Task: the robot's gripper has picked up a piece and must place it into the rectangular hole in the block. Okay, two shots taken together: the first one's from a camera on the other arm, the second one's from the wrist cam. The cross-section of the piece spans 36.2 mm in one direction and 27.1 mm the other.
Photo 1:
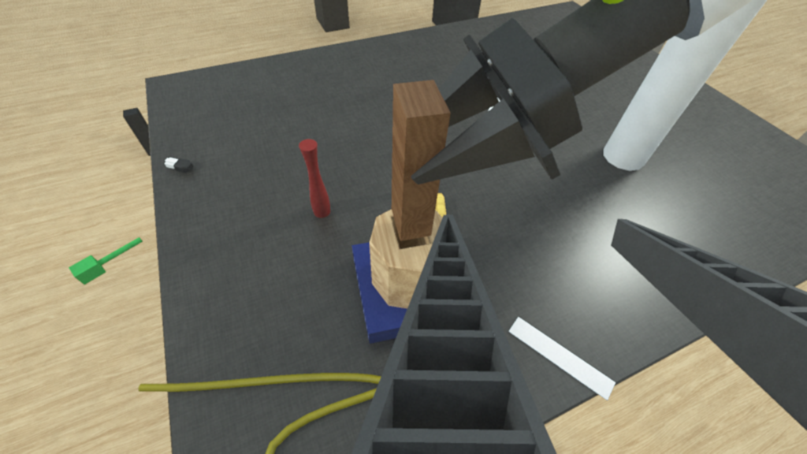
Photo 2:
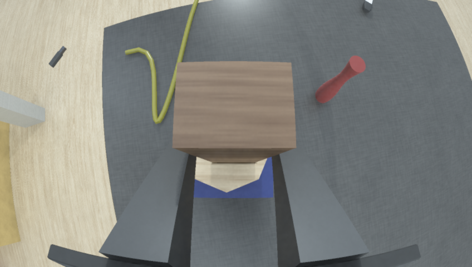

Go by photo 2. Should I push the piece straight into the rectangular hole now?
Yes. It's lined up and straight, so slide it straight in.
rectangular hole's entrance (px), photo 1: x=410, y=229
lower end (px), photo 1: x=410, y=221
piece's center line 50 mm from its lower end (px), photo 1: x=414, y=181
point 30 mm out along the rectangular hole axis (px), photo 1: x=412, y=207
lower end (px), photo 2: x=233, y=145
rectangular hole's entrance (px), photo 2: x=234, y=147
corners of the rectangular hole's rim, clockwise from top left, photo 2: x=212, y=130, x=255, y=130, x=255, y=163, x=212, y=163
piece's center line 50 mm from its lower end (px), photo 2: x=234, y=136
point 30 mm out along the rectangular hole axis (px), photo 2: x=234, y=142
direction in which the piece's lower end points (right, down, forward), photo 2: [0.00, 0.16, 0.99]
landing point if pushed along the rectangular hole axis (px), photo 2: x=233, y=146
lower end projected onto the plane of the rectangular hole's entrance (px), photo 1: x=410, y=229
